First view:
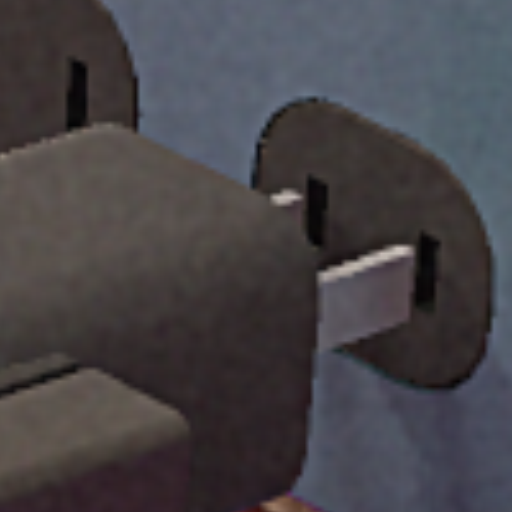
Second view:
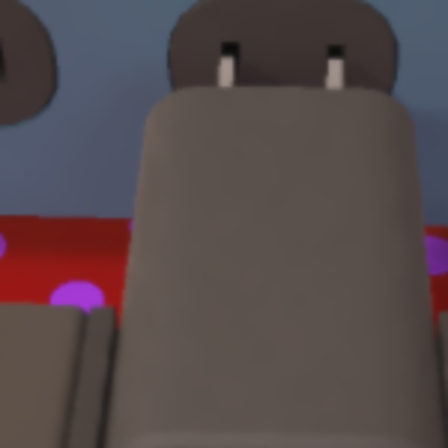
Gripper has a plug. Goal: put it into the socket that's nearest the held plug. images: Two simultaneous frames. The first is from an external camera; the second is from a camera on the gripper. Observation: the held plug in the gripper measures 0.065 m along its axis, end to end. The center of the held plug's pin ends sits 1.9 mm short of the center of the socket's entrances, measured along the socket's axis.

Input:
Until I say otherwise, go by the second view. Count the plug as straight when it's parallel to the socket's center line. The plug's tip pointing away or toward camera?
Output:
away
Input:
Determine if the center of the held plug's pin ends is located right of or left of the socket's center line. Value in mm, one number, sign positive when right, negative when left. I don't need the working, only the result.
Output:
-0.2
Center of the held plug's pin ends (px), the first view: (352, 254)
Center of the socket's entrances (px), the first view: (370, 246)
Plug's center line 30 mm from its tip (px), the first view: (85, 346)
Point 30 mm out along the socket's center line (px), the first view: (104, 353)
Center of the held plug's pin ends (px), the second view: (280, 79)
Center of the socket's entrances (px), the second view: (282, 67)
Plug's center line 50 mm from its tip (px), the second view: (275, 403)
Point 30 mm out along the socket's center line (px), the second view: (279, 249)
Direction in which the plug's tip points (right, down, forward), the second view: [0.03, -0.75, 0.66]
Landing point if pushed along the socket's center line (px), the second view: (280, 69)
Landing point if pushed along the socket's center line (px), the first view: (368, 247)
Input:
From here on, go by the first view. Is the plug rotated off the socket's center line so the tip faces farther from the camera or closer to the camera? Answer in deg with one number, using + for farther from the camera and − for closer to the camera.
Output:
2
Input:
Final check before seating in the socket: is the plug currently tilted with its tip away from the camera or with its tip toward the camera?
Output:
It is tilted with its tip 2° away from the camera.
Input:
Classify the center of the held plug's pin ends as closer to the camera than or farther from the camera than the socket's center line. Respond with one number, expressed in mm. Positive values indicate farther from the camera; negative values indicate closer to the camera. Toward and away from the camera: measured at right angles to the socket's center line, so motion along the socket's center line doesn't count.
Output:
0.3
